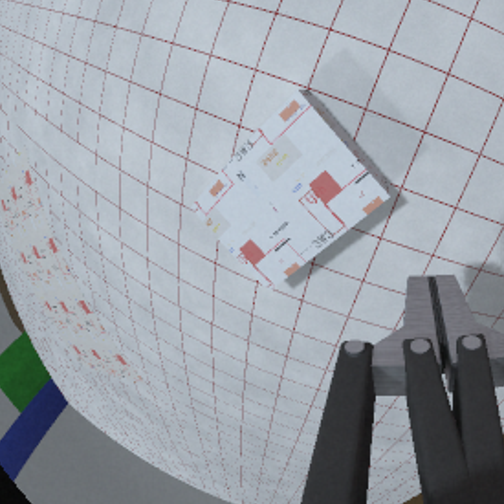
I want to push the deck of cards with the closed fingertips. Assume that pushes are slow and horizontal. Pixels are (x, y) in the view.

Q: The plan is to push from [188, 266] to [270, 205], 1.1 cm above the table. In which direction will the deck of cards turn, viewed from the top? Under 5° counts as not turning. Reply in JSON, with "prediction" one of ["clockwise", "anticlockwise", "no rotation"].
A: {"prediction": "no rotation"}
